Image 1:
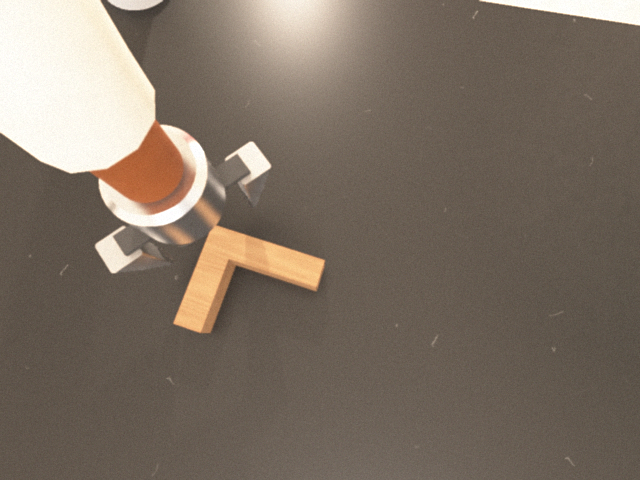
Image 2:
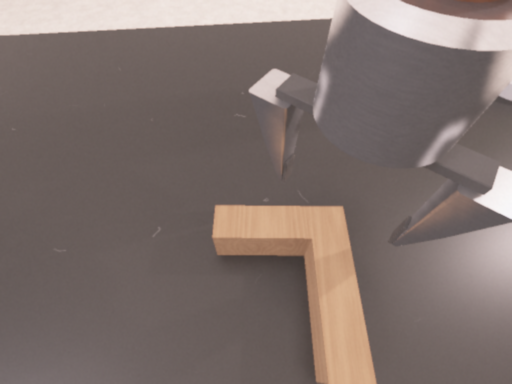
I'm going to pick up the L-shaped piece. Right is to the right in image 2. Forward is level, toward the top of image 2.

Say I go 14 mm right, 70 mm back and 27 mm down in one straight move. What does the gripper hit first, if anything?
The L-shaped piece
